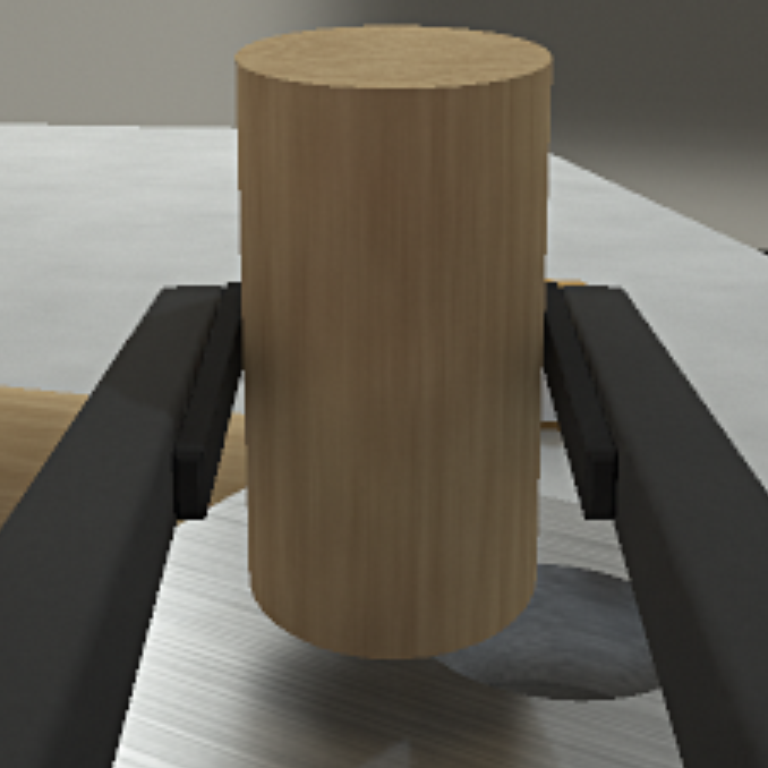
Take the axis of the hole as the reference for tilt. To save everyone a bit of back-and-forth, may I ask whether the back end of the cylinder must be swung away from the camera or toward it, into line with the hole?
Away

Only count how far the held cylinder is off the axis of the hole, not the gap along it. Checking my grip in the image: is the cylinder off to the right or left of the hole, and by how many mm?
Left, 16 mm

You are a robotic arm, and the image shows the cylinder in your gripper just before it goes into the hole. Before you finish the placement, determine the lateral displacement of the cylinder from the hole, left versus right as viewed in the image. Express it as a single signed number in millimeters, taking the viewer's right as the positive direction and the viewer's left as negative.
-16 mm

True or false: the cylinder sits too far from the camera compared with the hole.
False

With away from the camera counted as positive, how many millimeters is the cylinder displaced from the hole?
-3 mm

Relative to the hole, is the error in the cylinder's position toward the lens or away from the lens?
Toward the lens
